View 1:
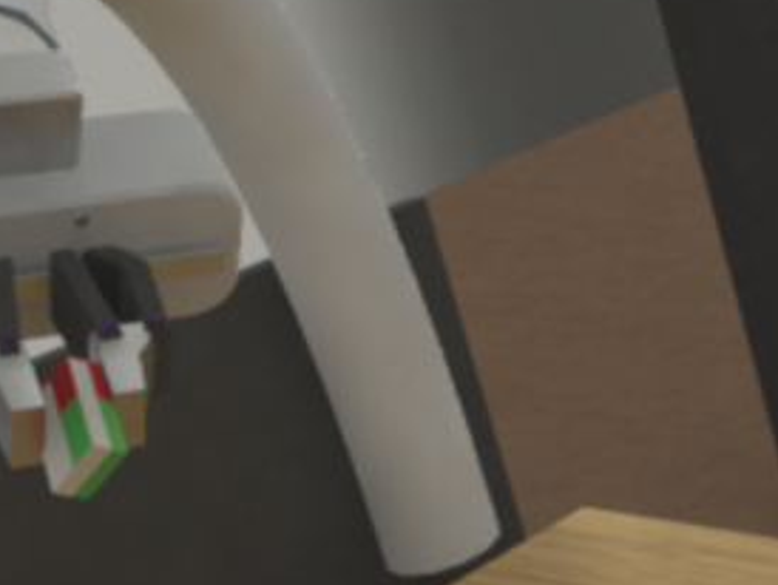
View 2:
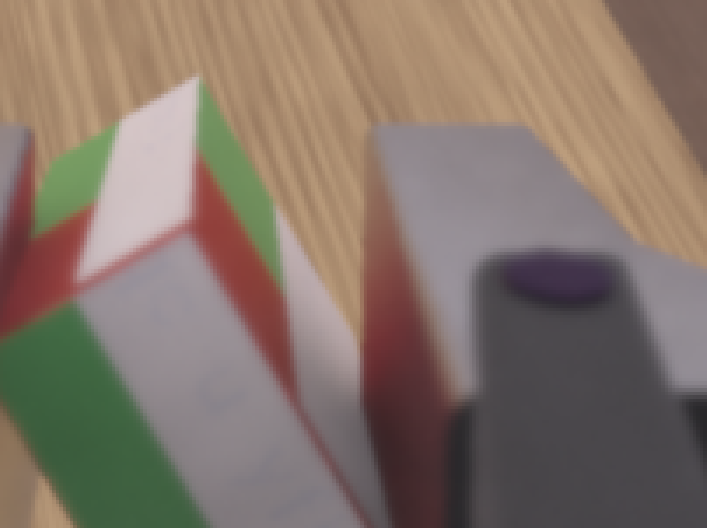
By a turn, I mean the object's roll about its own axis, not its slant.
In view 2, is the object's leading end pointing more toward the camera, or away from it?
away
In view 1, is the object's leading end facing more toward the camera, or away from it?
toward
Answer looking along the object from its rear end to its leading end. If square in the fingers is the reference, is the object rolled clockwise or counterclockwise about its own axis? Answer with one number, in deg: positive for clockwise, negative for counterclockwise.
-31
